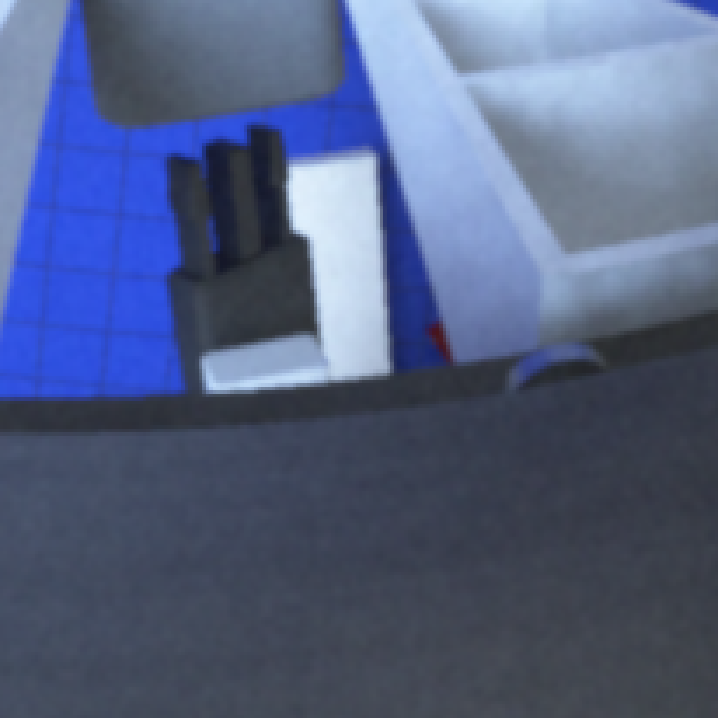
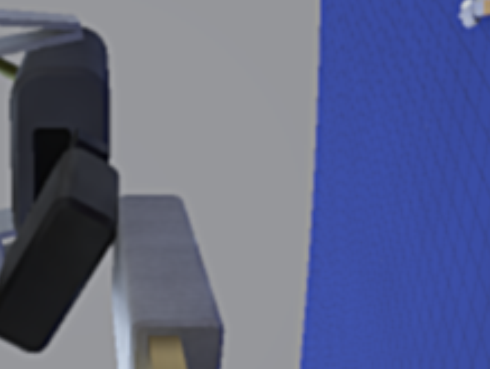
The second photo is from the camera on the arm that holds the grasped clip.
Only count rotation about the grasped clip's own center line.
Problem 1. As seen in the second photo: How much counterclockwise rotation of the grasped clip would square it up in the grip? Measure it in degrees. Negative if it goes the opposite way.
29
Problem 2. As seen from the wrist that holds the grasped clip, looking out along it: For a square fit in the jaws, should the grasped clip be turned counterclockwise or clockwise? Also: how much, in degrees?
29° counterclockwise
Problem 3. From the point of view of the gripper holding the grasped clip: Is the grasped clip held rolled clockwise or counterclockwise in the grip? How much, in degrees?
29° clockwise
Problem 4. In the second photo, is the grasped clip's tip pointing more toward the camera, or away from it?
Away
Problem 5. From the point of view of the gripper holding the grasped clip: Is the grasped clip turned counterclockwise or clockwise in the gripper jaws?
Clockwise
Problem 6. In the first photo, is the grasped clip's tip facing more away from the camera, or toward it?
Toward
